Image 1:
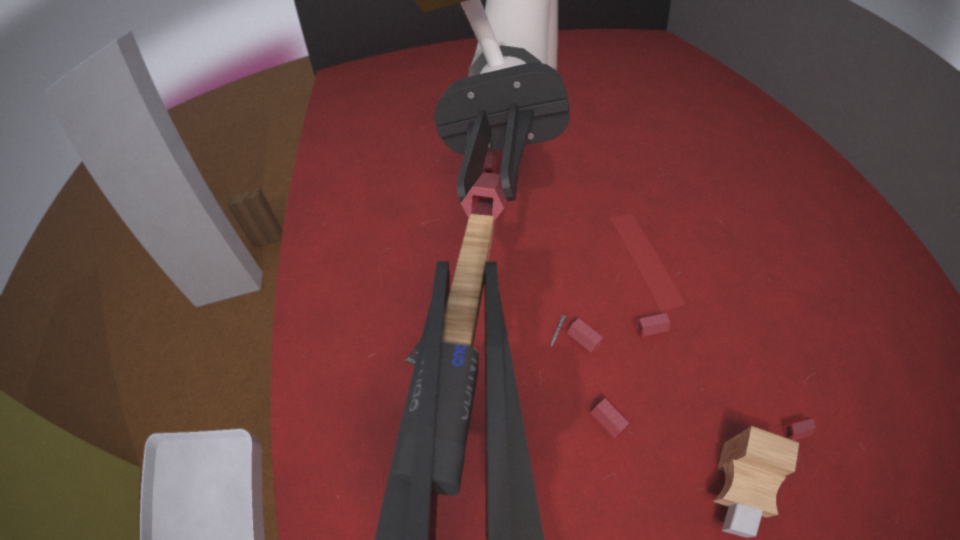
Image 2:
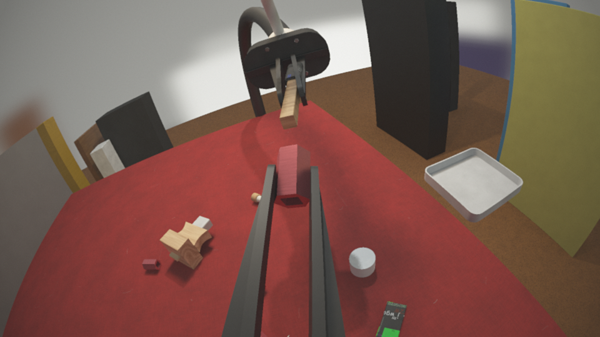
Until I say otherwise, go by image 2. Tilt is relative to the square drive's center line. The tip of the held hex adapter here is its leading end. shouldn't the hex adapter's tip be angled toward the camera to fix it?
no
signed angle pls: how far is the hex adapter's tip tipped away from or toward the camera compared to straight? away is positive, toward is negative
-16°
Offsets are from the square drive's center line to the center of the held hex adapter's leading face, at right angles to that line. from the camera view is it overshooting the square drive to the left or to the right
to the right
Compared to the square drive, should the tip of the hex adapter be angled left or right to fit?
Right.
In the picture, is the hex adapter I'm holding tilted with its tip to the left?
Yes
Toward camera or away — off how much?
6.0 mm away from the camera.
